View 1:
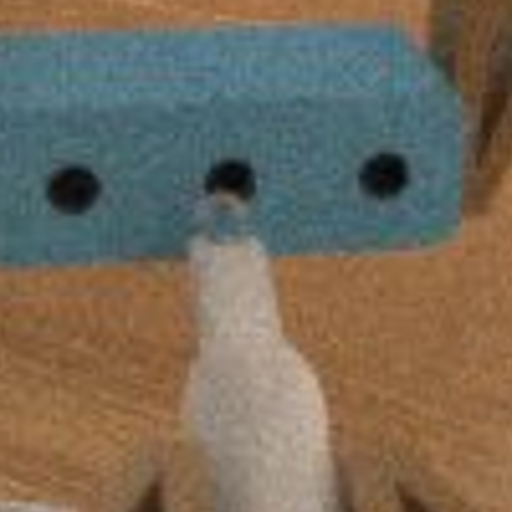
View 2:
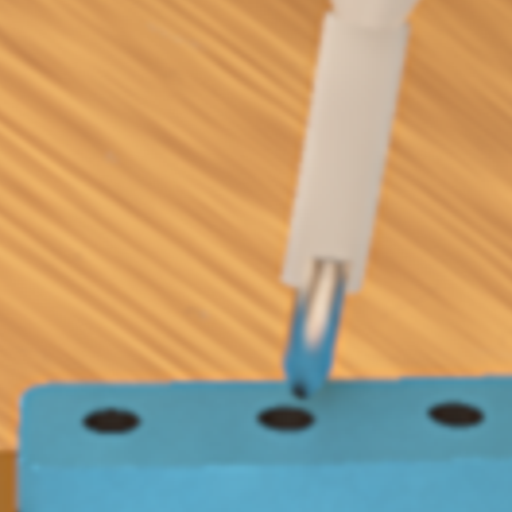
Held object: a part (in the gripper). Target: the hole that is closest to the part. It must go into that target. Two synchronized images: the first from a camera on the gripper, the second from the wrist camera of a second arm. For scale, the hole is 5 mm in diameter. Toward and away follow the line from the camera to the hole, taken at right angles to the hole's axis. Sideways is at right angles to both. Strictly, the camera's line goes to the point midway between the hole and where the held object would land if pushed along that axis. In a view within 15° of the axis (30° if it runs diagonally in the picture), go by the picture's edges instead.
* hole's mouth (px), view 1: x=230, y=183
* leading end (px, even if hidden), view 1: x=218, y=204
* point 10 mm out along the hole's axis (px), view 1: x=250, y=228
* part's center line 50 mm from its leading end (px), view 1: x=259, y=456
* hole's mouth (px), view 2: x=286, y=418
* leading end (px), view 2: x=301, y=393
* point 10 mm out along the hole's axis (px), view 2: x=290, y=309
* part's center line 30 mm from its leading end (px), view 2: x=362, y=55
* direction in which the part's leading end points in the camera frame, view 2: [-0.11, 0.91, 0.39]
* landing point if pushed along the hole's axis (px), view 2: x=300, y=411
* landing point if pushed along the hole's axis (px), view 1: x=215, y=197
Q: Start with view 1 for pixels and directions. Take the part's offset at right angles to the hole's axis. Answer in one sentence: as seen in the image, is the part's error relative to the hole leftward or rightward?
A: Its error is leftward.
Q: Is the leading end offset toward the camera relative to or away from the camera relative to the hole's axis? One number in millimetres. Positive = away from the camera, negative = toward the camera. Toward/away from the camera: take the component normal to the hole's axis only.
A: 1
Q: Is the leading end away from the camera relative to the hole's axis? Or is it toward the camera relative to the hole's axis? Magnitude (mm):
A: away, 1 mm
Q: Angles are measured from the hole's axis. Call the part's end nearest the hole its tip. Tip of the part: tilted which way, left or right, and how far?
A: 5° to the right
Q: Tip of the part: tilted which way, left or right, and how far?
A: 5° to the right
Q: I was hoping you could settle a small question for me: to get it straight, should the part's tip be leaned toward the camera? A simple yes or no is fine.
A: Yes
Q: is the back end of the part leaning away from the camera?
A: no
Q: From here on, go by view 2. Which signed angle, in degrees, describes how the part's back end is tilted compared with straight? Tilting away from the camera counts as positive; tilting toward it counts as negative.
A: -2°
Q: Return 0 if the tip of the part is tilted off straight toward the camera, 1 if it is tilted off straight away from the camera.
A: 1
